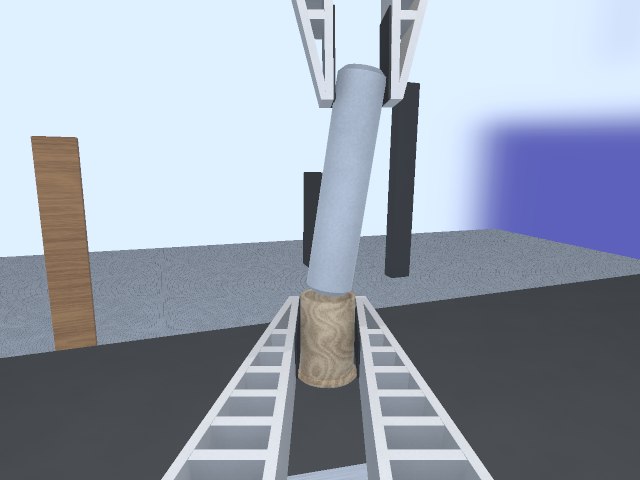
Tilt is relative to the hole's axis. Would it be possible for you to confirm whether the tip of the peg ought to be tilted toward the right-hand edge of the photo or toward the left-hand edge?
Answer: It ought to be tilted toward the right-hand edge.

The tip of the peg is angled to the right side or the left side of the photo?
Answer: It is angled to the left side.

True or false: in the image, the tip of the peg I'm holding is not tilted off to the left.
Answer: False

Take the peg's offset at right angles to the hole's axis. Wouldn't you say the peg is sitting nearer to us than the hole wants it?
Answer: Yes
